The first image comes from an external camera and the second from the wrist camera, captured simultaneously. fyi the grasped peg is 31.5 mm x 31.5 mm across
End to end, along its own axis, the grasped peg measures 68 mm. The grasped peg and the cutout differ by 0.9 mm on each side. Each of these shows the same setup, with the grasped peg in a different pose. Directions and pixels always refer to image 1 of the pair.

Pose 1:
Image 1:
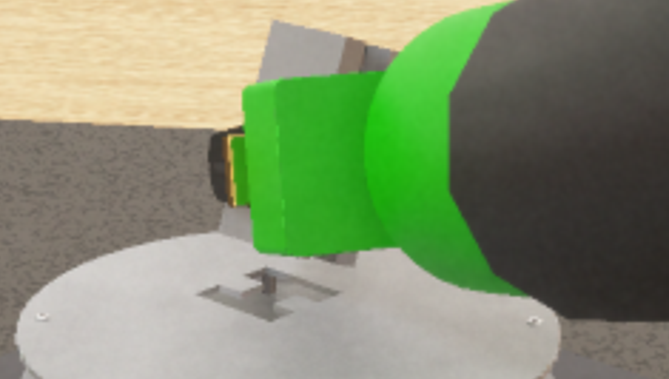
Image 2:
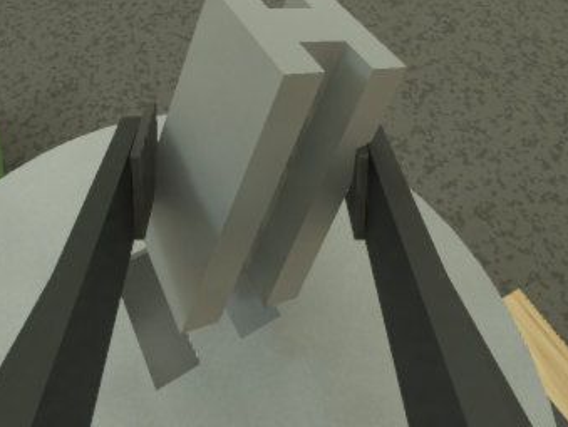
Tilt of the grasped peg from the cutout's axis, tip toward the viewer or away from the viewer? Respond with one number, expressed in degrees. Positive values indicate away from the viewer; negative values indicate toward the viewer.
-16.5
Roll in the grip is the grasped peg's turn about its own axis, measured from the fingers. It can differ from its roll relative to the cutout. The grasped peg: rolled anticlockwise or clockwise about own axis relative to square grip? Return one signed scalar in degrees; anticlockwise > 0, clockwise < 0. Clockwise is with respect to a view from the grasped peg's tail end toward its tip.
29.1
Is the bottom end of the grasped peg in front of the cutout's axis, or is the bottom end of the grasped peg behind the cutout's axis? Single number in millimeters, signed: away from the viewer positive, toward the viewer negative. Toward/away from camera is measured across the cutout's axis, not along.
2.5
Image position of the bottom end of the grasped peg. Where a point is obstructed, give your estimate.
(286, 250)
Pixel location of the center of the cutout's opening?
(268, 293)
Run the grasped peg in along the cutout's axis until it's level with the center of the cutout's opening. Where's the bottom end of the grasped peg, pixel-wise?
(285, 290)
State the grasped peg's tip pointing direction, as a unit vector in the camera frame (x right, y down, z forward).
[-0.25, 0.96, 0.15]

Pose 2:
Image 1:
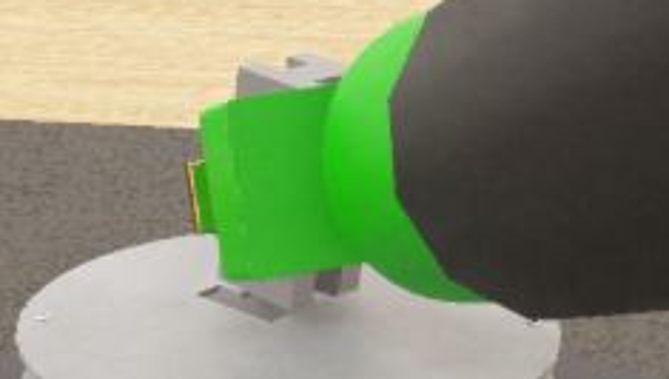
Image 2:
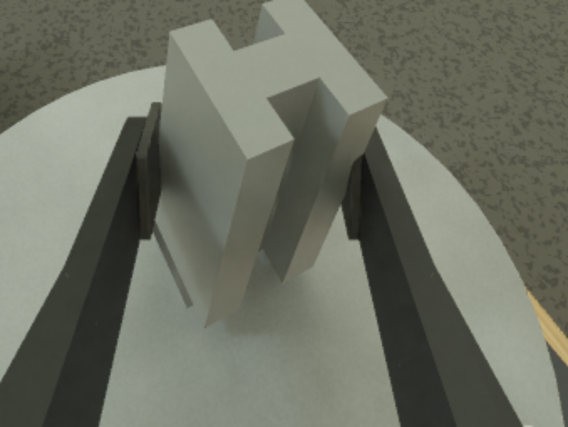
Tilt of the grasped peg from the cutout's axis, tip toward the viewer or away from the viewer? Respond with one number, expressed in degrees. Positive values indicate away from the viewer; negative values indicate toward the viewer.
0.3
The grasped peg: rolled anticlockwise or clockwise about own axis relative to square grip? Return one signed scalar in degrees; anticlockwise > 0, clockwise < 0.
30.2
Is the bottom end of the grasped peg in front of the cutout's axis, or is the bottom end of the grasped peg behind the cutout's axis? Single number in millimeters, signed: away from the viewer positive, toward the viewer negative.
-6.4
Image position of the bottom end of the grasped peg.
(287, 283)
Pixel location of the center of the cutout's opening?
(268, 293)
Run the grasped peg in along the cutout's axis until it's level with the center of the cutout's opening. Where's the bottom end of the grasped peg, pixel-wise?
(287, 301)
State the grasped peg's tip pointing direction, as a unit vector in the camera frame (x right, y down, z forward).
[-0.09, 0.90, 0.42]
